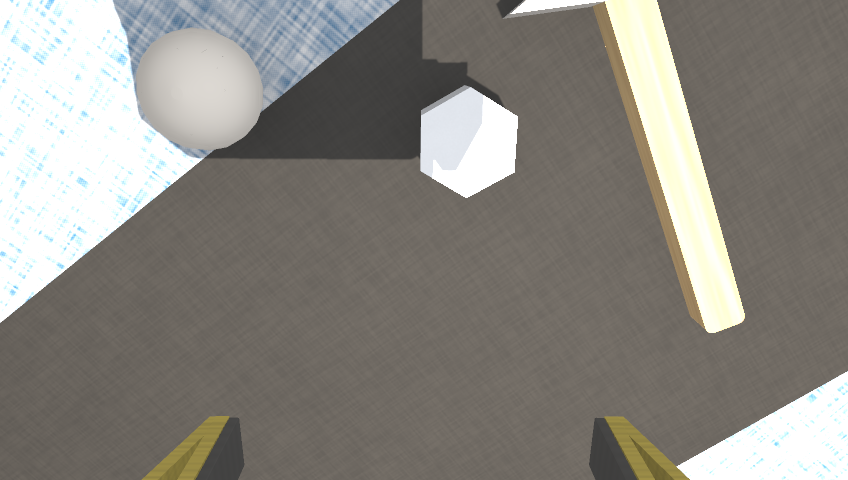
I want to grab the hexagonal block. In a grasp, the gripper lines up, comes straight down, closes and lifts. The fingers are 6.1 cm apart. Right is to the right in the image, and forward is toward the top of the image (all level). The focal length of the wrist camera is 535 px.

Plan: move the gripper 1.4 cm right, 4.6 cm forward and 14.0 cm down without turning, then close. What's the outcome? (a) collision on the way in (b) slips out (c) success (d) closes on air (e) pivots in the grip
c

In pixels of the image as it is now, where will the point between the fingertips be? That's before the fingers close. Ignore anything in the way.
[453, 111]

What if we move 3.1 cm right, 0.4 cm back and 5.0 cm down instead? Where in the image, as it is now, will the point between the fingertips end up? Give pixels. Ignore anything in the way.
[532, 328]

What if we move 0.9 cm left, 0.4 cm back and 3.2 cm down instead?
[380, 363]

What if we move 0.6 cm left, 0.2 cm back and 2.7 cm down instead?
[390, 368]
